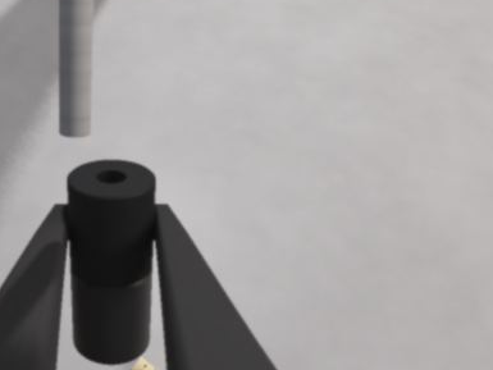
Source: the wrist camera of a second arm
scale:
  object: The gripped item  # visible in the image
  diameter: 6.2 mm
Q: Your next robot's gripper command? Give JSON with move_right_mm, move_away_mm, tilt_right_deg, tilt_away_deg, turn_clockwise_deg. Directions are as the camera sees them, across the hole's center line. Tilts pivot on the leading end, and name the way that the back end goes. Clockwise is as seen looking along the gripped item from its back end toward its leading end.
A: {"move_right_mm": 7.4, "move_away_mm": 7.2, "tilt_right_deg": -2, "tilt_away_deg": -3, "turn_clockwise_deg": 0}
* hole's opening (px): (111, 176)
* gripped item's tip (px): (74, 132)
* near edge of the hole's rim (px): (111, 183)
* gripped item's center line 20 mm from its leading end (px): (75, 29)

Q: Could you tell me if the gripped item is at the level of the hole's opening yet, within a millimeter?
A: no
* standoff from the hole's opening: 13.2 mm
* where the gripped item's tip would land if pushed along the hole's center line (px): (76, 192)
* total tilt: 4°
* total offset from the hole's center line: 10.4 mm
